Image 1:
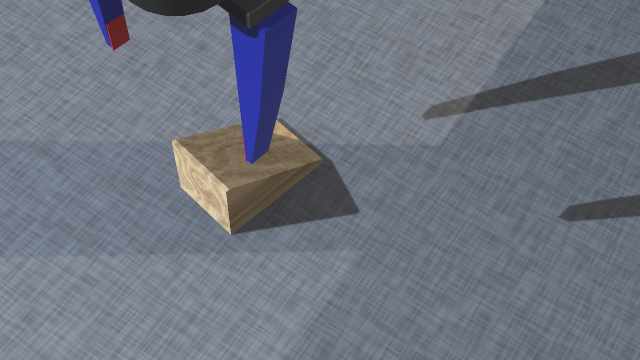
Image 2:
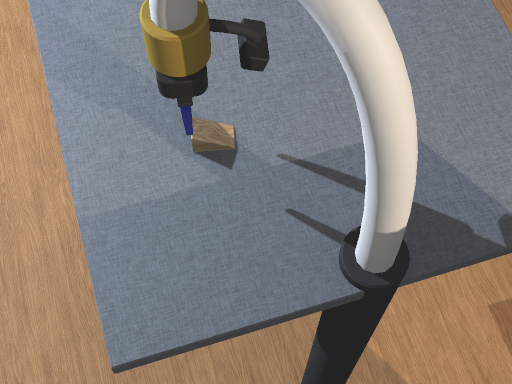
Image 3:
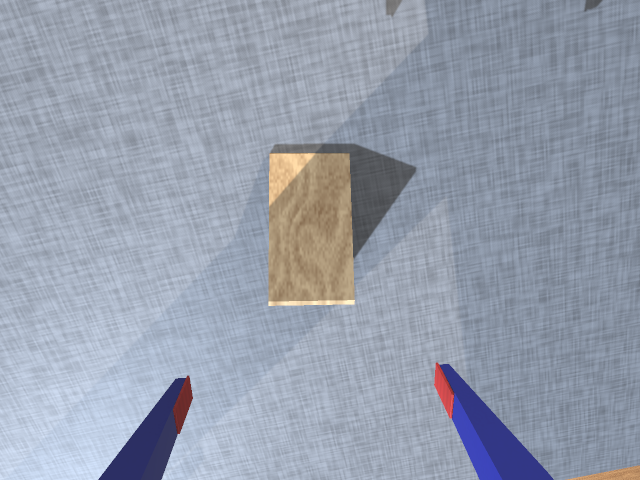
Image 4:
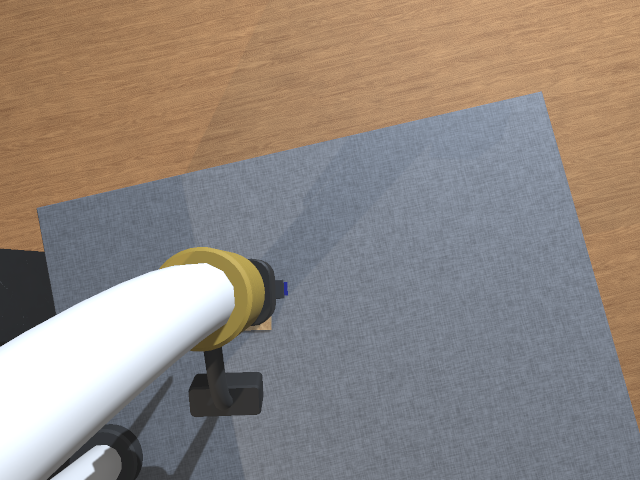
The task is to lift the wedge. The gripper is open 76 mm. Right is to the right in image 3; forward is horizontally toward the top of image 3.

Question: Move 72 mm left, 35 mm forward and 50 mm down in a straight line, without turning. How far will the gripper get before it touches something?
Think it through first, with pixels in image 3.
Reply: Path of the gripper's tip: (314, 380) to (128, 227)
Height above the table: 84 mm to 34 mm
Nothing is in the way.
Answer: All the way
